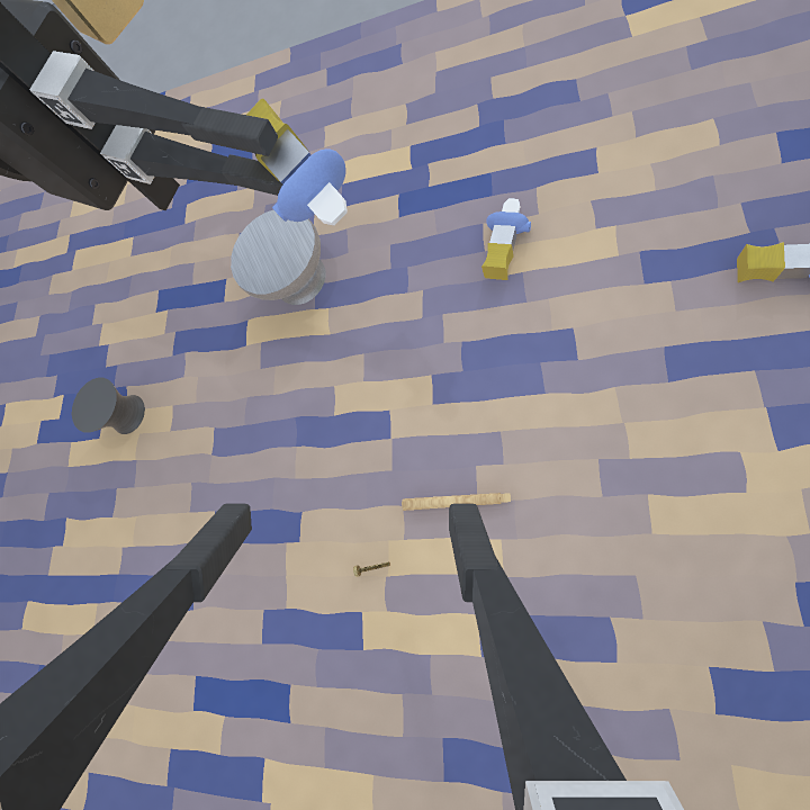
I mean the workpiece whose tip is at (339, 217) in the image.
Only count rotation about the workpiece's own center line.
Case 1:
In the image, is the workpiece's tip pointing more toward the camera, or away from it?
Toward
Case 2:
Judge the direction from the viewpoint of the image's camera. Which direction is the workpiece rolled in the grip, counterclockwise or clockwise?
Counterclockwise
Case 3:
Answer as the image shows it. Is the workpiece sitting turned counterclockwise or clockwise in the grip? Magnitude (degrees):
Counterclockwise, 8.0°
